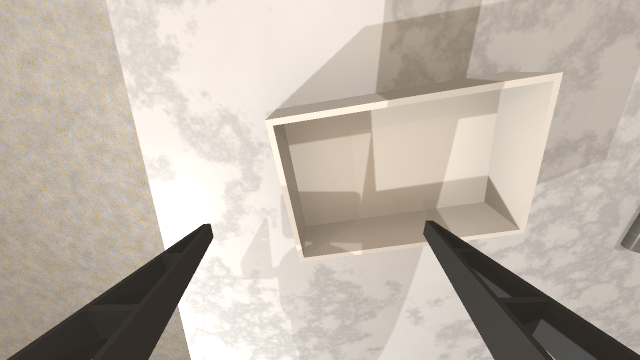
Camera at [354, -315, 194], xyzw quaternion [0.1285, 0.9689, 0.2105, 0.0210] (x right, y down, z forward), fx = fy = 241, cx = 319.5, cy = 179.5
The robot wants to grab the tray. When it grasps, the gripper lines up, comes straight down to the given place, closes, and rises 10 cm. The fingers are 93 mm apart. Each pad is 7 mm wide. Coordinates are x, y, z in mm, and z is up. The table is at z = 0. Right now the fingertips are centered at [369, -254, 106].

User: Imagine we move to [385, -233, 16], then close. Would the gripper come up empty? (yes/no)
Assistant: no

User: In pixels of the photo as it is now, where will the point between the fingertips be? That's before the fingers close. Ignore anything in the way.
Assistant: [306, 187]
